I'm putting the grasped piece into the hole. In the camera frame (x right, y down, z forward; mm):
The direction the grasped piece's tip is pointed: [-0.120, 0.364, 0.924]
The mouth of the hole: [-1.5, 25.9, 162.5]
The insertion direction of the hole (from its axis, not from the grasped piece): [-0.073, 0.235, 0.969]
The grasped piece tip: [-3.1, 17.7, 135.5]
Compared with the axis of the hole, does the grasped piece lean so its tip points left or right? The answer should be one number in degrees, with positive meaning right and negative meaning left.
-3

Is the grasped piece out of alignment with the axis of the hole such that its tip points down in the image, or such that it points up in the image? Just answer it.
down

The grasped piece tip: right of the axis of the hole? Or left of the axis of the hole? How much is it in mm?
3.7 mm left

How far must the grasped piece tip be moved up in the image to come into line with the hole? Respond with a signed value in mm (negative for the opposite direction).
-1.6
